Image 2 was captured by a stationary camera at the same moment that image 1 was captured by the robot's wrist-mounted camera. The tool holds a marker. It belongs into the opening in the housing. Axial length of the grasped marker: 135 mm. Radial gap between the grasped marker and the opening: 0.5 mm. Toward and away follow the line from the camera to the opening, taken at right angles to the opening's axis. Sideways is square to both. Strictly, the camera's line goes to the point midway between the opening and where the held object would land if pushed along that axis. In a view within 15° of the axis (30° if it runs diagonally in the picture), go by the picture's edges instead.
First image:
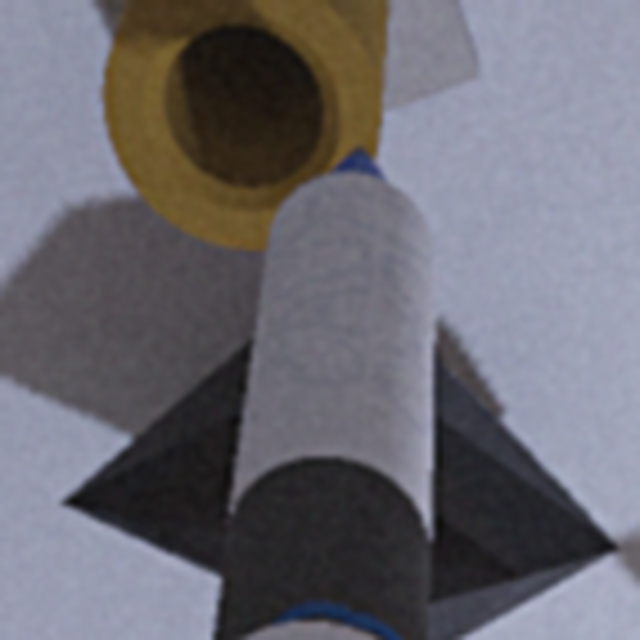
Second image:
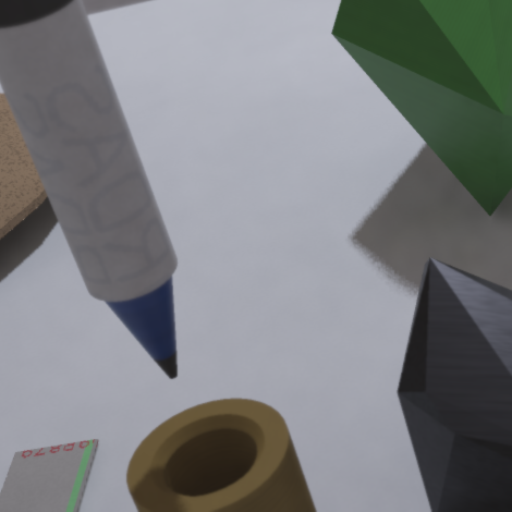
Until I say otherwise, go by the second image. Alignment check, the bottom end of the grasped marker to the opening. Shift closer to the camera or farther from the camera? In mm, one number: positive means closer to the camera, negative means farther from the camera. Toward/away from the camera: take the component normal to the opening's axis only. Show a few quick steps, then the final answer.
The second image: leading end at [173, 376], opening at [207, 454]
The first image: leading end at [360, 153], opening at [242, 115]
Let g be the gap along the axis, d the offset away from the second image's camera, and s the offset to the right in the second image
s ≈ -0.5 mm
In the second image it looks 14.3 mm out along the axis: 0.78 g + 0.63 d = 14.3
In the first image it looks 11.4 mm across the axis (right is positive): 0.98 d + 0.22 s = 11.4
Solving: g = 8.8 mm, d = 11.7 mm
Final answer: 11.7
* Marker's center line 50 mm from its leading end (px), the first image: [339, 417]
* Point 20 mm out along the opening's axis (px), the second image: [171, 361]
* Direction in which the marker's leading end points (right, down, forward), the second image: [0.17, 0.82, 0.54]
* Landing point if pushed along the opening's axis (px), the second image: [188, 415]
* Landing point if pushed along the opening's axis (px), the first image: [363, 115]
